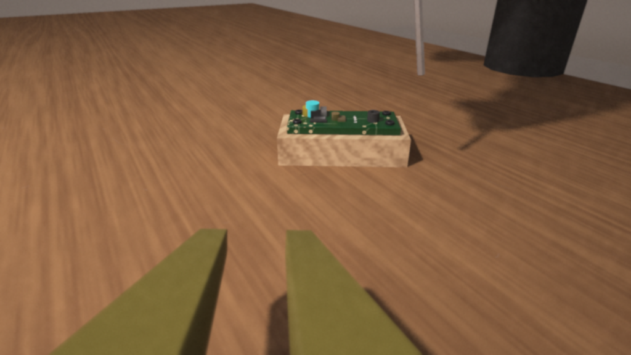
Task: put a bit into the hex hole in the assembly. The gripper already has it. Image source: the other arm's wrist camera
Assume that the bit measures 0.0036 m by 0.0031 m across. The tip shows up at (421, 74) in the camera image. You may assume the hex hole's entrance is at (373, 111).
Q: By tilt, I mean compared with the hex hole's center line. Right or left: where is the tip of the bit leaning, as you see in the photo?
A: right
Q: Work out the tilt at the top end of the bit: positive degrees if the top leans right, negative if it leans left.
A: -10.3°
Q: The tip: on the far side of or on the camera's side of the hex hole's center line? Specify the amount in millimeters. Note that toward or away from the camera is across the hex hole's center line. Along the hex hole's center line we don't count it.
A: Camera's side, 18.0 mm
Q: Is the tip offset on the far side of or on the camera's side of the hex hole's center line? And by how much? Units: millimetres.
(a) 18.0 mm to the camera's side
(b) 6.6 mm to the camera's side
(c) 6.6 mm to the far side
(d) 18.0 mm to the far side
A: a
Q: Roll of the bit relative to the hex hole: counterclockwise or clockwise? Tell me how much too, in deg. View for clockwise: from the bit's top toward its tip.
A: Unclear from this view: somewhere between 21.0 degrees clockwise and 38.0 degrees counterclockwise. A closer look or another angle would help.
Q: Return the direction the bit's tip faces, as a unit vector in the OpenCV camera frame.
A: [0.18, 0.86, 0.48]
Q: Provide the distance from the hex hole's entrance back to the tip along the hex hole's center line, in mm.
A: 26.9 mm
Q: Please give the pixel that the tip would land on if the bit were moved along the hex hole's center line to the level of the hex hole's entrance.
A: (413, 127)
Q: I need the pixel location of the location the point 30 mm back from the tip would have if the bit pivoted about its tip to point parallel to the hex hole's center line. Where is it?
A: (430, 5)
